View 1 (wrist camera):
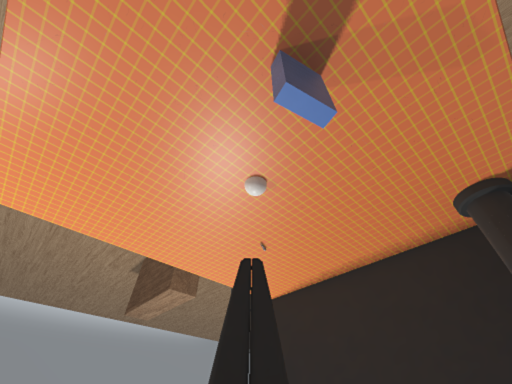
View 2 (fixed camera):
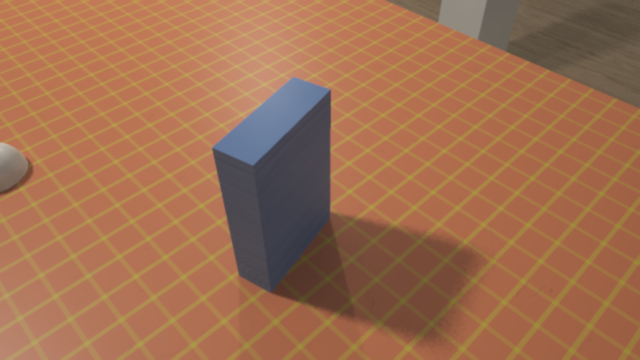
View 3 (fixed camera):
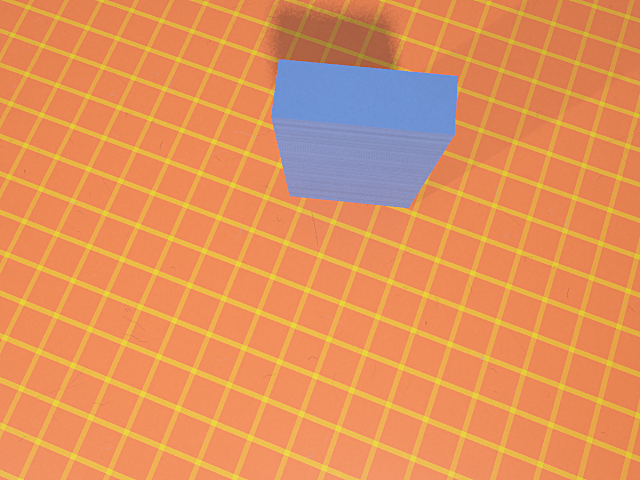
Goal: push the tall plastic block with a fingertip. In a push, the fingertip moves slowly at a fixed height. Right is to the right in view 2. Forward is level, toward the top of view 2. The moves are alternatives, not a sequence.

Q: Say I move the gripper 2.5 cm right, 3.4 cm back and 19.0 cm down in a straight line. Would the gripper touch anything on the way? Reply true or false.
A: true

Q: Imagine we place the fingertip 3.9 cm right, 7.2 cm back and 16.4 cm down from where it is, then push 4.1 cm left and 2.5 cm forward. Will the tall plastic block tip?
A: Yes.
